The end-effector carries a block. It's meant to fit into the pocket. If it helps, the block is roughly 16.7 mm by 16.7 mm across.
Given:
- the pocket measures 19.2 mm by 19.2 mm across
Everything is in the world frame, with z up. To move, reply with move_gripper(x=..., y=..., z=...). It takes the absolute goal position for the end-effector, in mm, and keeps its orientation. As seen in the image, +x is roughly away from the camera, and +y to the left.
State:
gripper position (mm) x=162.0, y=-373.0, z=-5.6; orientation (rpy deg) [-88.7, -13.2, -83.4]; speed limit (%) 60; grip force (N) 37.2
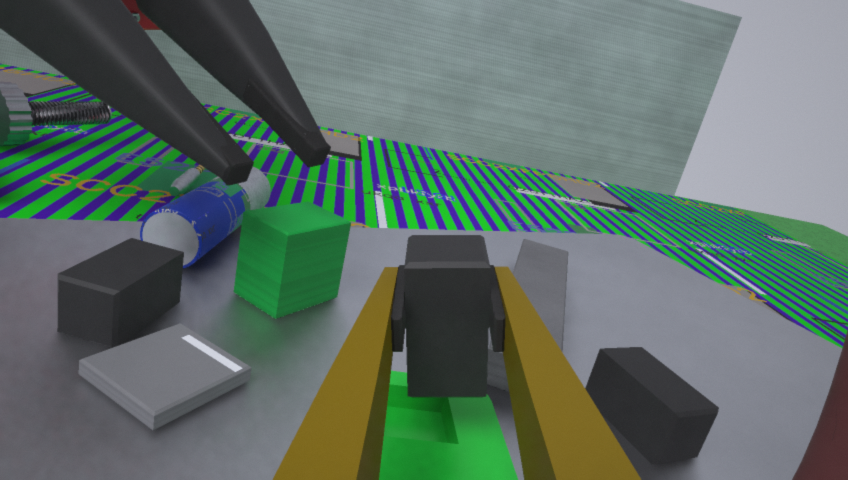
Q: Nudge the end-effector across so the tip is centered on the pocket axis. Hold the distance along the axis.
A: move_gripper(x=161.5, y=-367.5, z=-5.6)

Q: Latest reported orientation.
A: [-88.7, -13.2, -83.4]
